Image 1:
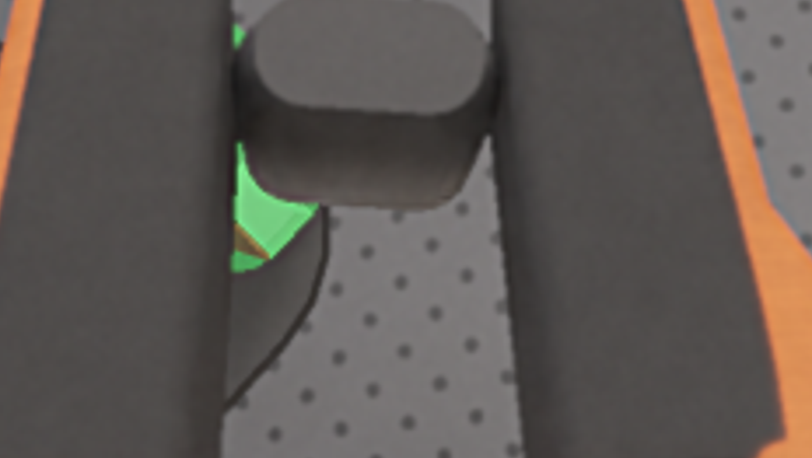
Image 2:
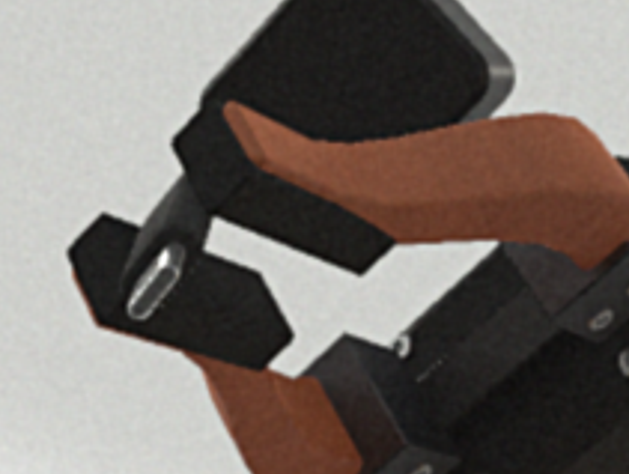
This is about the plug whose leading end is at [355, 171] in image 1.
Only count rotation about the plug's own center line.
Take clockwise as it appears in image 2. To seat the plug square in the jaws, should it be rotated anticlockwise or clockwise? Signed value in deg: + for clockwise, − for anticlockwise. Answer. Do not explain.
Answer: 5

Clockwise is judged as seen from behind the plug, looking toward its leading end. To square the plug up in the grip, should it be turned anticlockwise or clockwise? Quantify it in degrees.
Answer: 5° anticlockwise

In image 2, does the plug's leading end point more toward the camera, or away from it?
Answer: Toward

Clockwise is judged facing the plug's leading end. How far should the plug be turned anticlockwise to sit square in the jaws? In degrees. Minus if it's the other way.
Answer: -5
